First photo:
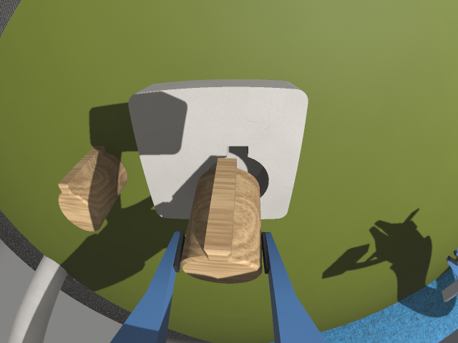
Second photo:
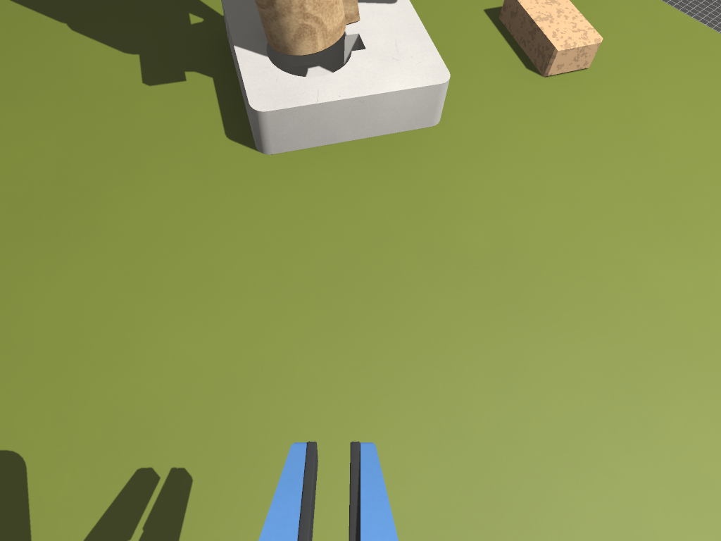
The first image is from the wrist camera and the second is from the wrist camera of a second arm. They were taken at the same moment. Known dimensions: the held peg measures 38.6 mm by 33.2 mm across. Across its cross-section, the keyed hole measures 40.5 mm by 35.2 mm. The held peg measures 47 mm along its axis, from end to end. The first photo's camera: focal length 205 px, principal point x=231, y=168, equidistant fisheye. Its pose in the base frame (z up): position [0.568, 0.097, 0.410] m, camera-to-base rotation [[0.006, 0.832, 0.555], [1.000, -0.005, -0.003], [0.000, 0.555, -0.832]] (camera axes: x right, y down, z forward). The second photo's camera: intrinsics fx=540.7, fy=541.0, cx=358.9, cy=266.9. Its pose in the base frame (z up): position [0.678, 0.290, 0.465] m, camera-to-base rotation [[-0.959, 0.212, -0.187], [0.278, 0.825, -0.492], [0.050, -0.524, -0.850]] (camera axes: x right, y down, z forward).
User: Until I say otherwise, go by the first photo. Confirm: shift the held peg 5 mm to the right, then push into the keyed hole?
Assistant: Not yet. Tilt the held peg's back end 3° to the right and 9° nearer to the camera, pivoting on its leading end. Then make that move, and guide it straight in.
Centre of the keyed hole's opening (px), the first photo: x=237, y=183
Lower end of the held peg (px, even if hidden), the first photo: x=228, y=188
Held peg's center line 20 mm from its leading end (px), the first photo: x=225, y=219
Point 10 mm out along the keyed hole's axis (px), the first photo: x=237, y=195
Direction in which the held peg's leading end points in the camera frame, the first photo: [0.06, -0.68, 0.73]
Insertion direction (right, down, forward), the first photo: [0.00, -0.55, 0.83]
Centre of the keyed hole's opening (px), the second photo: x=309, y=48
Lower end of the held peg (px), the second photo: x=306, y=31
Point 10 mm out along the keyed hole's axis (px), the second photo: x=308, y=26
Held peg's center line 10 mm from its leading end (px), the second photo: x=301, y=9
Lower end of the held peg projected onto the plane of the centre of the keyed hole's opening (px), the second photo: x=307, y=41
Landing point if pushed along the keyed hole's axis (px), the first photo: x=228, y=183
